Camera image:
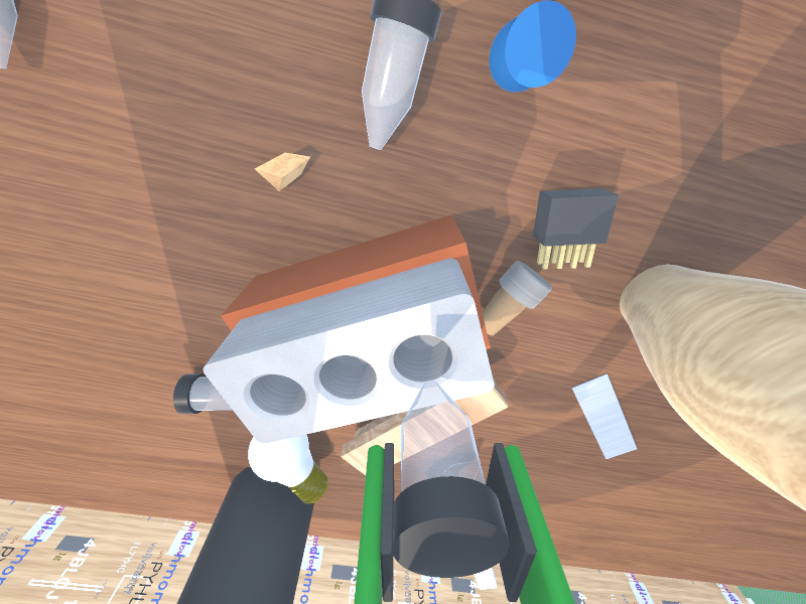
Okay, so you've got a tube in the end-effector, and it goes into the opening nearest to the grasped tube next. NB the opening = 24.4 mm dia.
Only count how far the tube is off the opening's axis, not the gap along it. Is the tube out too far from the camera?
Yes
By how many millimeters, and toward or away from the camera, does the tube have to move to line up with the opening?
1.5 mm toward the camera.
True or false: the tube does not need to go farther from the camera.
True
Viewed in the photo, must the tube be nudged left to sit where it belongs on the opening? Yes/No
Yes
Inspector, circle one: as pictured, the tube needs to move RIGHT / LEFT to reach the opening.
Left
